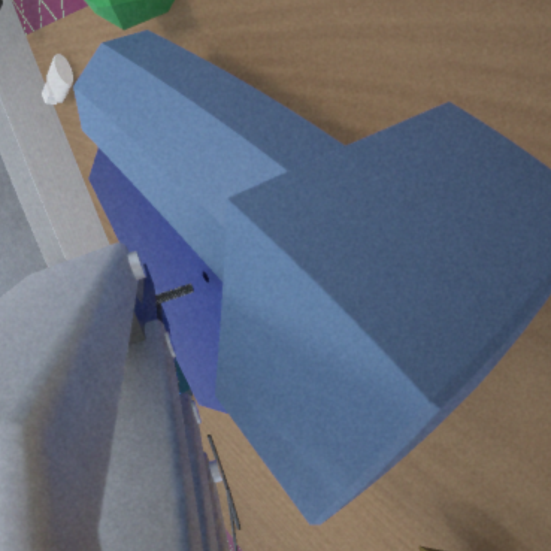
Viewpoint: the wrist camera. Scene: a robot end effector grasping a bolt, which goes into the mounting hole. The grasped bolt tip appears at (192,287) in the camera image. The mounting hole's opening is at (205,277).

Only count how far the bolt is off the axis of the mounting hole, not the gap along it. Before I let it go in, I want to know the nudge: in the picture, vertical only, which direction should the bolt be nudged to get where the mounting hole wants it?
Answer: Up
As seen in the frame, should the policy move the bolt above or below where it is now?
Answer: Above
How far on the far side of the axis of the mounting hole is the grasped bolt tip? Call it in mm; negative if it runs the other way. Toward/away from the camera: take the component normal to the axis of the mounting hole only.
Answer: 5.7
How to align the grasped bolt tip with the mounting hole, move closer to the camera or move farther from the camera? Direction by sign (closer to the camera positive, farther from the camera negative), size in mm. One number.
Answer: 5.7
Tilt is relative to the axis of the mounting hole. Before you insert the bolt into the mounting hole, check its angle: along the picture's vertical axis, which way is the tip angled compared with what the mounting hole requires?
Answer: Down
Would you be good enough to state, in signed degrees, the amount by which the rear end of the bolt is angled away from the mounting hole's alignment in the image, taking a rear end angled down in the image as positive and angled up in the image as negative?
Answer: -7.5°
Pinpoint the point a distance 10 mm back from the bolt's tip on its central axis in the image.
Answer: (158,299)
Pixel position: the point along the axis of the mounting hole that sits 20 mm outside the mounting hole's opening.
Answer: (139,309)
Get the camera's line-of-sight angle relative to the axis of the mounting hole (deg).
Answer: 68.4°
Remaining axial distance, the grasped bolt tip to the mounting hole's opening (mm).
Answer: 2.7 mm
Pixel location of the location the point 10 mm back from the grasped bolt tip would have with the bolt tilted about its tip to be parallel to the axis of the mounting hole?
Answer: (160,303)
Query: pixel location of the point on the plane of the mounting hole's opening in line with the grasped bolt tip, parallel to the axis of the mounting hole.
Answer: (200,283)
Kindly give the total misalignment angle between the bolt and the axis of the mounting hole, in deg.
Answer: 8.9°
